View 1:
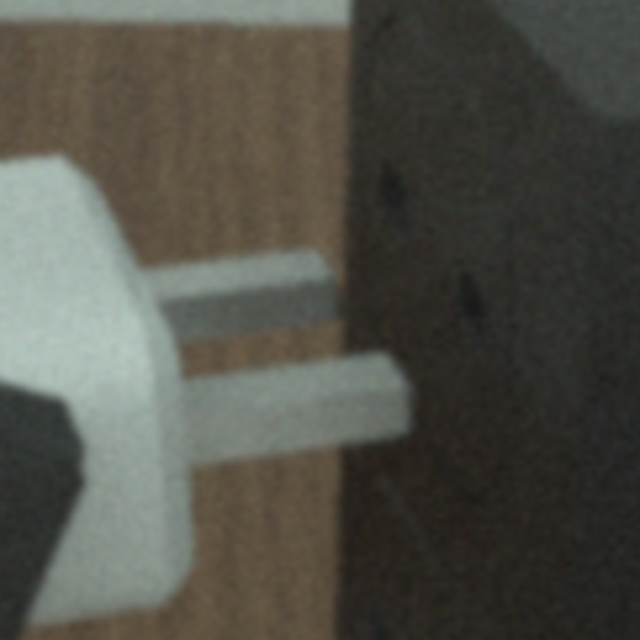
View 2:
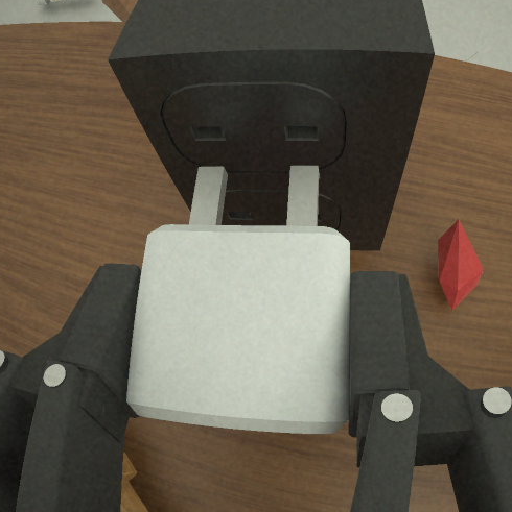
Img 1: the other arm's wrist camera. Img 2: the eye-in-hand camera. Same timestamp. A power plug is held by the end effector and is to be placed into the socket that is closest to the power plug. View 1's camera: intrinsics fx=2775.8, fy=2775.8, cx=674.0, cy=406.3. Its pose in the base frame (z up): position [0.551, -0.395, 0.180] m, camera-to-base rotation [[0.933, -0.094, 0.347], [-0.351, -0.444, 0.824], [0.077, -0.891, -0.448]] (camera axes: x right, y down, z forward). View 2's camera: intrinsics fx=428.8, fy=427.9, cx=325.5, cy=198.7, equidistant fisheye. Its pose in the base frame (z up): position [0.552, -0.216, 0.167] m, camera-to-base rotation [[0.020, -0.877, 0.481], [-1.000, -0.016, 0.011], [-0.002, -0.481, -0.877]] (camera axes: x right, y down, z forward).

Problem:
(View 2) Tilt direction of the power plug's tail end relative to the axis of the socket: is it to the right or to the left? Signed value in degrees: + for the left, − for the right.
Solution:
-1

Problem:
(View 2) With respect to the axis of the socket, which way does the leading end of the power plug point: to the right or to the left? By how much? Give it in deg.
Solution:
1 degree left

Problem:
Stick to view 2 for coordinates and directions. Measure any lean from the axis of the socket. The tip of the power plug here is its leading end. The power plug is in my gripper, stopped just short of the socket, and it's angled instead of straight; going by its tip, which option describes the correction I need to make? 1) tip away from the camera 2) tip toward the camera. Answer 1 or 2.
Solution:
1

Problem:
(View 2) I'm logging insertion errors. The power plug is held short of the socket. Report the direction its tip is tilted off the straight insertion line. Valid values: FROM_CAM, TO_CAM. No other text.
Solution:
TO_CAM

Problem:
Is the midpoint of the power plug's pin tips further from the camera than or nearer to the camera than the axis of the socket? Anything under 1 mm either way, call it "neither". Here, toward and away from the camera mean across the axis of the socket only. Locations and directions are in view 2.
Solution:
Further

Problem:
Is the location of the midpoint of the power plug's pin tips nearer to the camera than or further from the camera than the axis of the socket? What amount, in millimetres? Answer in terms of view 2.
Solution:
6.2 mm further

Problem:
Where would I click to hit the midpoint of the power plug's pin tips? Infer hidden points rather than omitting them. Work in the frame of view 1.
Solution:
[365, 336]

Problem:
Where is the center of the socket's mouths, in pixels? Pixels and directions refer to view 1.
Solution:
[430, 252]

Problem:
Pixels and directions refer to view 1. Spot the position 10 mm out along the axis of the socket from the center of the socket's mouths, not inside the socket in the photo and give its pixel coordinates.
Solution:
[308, 262]

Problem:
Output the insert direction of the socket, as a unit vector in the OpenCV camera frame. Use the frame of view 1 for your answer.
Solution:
[0.93, -0.09, 0.35]

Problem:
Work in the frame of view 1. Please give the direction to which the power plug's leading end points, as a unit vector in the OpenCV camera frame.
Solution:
[0.94, -0.14, 0.32]

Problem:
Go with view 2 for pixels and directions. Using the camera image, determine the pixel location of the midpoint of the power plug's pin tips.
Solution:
[258, 168]

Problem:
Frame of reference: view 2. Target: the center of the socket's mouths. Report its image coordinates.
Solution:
[253, 133]

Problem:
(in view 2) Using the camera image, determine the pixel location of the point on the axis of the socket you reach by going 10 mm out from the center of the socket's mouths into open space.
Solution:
[248, 170]

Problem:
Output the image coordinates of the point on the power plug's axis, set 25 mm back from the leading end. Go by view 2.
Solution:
[248, 272]

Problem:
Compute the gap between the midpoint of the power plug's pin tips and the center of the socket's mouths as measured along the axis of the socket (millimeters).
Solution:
5.4

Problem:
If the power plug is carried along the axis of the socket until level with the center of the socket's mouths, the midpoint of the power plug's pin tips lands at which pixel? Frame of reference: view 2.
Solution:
[260, 150]

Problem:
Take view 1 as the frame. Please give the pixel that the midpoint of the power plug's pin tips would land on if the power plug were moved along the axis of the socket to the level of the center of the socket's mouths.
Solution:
[430, 330]

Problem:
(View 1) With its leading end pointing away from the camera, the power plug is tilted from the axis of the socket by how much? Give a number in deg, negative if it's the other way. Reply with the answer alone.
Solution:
-1
